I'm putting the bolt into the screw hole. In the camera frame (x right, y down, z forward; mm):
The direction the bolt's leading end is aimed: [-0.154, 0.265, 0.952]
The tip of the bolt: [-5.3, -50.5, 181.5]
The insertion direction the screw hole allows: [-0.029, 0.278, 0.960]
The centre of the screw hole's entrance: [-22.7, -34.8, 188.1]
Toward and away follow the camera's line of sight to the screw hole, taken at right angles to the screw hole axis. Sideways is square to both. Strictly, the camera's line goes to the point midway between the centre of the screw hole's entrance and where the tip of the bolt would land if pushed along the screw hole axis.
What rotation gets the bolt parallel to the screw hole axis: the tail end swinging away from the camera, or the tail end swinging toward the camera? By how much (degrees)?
Away, 1°

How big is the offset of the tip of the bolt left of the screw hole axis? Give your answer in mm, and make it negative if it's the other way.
-18.3

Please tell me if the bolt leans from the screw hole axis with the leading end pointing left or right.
Left

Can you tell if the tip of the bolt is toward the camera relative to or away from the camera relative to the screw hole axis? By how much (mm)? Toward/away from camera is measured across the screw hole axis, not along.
Away, 11.5 mm
